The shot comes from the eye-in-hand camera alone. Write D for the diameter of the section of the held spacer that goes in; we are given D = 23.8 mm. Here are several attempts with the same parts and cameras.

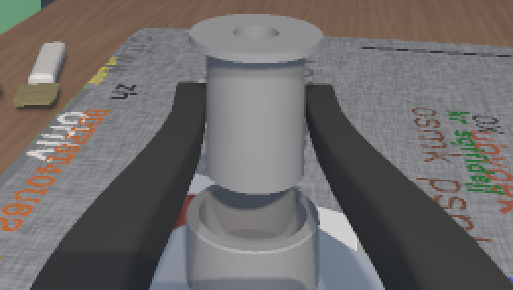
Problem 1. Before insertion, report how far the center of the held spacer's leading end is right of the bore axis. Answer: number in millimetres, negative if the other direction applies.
0.5

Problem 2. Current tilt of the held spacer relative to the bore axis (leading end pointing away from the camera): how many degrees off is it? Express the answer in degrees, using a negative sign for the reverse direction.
0

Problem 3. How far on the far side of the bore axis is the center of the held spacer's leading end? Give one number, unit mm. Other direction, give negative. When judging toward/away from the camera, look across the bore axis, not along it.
2.1

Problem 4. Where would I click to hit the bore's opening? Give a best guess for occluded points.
(252, 211)

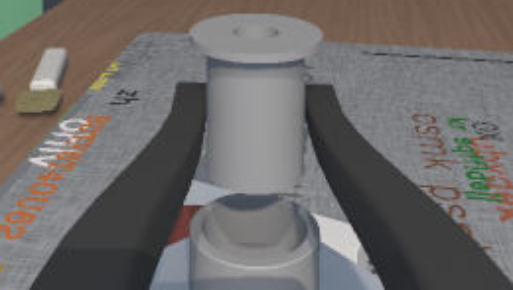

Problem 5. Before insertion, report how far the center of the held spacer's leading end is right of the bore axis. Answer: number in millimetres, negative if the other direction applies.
0.0

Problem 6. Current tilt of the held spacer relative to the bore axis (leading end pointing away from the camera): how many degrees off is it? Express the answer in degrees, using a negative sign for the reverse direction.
0

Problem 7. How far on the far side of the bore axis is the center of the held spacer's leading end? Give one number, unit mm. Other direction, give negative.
0.0

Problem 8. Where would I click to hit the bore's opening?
(254, 226)

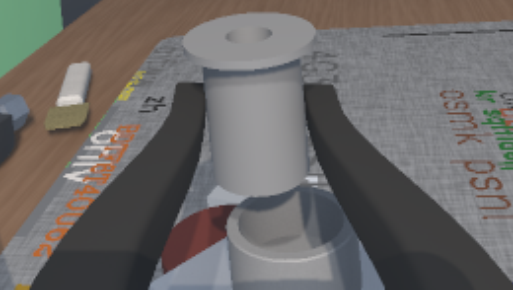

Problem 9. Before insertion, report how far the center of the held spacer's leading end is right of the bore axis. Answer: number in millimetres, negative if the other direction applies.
-5.9

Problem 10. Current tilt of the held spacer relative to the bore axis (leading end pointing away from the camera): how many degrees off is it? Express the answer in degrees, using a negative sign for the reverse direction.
2

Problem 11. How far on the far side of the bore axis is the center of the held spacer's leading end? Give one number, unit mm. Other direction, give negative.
0.1

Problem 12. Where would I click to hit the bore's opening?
(290, 219)

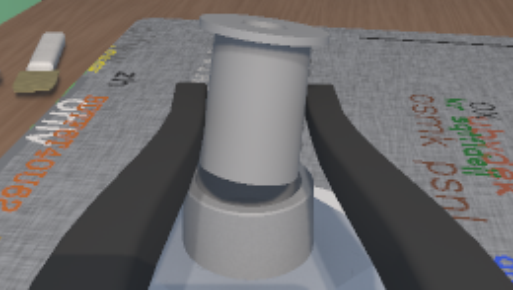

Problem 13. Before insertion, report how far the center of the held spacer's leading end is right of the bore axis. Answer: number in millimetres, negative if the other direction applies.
0.0

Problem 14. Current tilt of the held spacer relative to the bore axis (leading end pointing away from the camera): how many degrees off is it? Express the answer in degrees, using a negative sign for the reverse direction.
-9

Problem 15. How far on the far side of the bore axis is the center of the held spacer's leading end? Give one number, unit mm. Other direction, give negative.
-2.5

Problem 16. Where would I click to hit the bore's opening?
(248, 177)

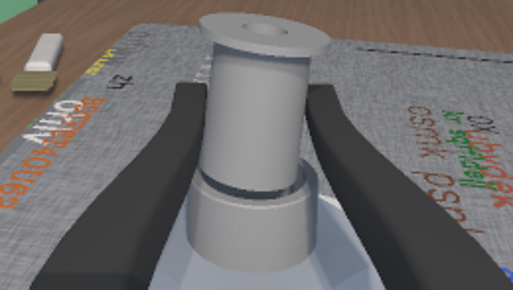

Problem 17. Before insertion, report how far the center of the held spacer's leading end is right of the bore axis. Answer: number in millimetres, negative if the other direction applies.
-1.4

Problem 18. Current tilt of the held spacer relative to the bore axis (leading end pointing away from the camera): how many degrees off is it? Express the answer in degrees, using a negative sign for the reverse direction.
-3

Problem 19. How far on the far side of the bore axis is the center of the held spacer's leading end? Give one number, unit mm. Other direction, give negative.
-1.9

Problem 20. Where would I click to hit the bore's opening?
(253, 172)
